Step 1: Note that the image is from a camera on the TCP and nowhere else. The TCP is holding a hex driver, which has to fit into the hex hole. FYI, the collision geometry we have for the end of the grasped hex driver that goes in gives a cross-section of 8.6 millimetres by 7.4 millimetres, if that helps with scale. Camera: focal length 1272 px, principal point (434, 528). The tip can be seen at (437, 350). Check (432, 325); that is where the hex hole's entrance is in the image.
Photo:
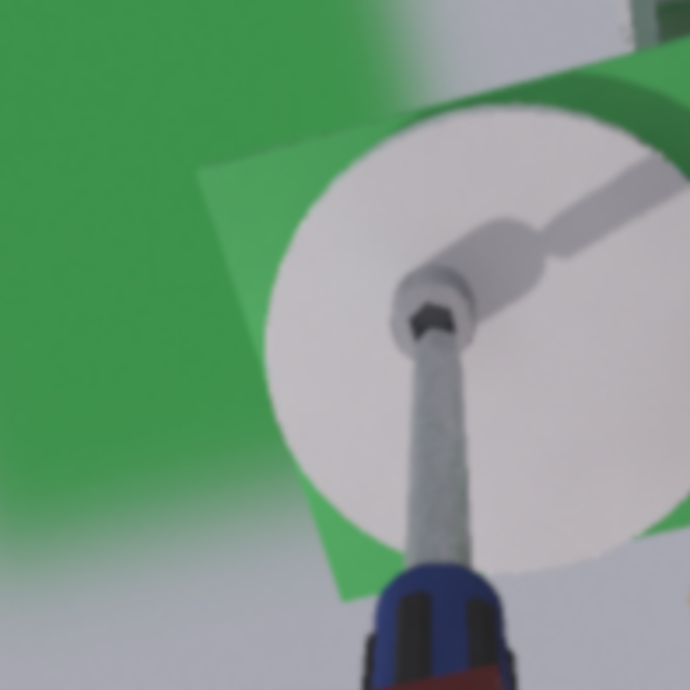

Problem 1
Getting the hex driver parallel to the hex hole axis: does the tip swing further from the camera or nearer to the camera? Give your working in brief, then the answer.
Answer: If it were straight, the hex driver would be seen about 20° from end-on
It's seen about 21° from end-on
Its back end leans 21 - 20 = 1° further from the camera, so its tip points nearer to the camera
Final answer: Further

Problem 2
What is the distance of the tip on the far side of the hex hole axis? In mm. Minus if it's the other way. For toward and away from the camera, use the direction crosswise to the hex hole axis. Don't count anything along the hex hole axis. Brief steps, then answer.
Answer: Tip at (437, 350), hex hole at (432, 325)
Gap along the axis ≈ 7.0 mm
Pushed straight in, it lands at (437, 336)
Its miss has a component of 10.8 px further from the camera
Scale that way ≈ 5.4 px/mm
Offset = 10.8 / 5.4 = 2.0 mm
Final answer: 2.0

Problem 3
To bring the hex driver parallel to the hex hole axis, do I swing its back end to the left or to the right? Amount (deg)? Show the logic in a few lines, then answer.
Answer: Tip at (437, 350)
50 mm back along its center line: (438, 483)
If it were straight, that would be at (436, 474)
The difference has a component of 2.1 px to the right
At about 7.23 px/mm, that's 2.1 / 7.23 = 0.3 mm
Its back end leans asin(0.3 / 50) = 0° that way
Final answer: 0 degrees
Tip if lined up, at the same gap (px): (432, 338)
